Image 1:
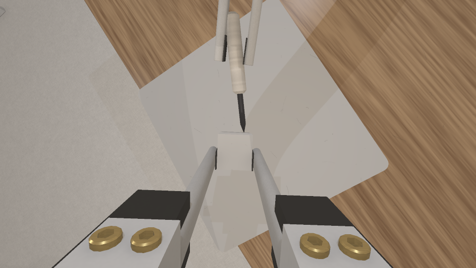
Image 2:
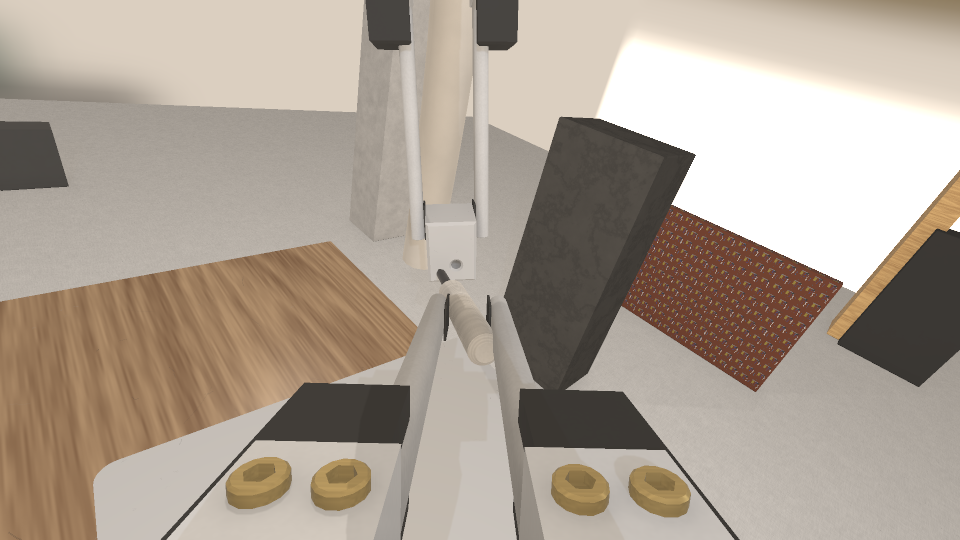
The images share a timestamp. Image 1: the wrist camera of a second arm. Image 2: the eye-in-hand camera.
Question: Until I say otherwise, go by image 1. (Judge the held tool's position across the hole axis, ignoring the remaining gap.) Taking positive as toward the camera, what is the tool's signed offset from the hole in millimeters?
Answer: -1.8 mm
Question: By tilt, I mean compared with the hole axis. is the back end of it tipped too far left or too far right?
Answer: left
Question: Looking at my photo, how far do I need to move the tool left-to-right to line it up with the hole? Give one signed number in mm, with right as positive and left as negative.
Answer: -8.5 mm
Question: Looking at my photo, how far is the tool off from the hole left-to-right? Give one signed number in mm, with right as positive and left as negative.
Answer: +8.5 mm
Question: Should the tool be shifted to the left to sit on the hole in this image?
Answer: Yes
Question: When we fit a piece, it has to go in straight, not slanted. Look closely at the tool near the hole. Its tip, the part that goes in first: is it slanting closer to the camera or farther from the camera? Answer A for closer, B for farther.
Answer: B
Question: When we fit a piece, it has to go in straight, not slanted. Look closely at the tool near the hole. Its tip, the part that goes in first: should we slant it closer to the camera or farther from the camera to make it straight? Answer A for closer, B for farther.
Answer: A
